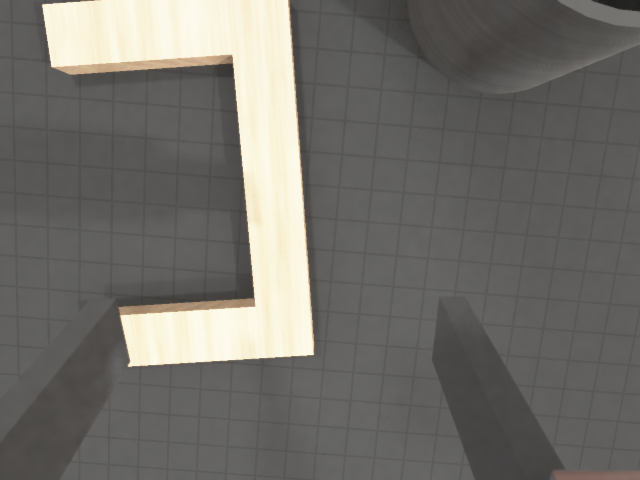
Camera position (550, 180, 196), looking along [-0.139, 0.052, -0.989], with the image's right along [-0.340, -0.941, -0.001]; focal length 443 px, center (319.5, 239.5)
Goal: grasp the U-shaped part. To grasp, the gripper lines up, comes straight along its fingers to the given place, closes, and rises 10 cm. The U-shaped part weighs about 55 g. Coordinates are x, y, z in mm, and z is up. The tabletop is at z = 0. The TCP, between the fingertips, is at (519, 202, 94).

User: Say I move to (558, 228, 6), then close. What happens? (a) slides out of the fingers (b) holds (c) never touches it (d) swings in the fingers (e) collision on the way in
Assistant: e

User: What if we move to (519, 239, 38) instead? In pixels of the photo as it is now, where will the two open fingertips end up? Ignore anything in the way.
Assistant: (97, 309) and (299, 308)

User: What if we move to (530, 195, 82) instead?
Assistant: (149, 266) and (431, 264)

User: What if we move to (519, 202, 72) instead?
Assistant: (158, 302) and (415, 300)

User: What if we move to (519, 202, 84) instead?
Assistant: (142, 315) and (424, 313)
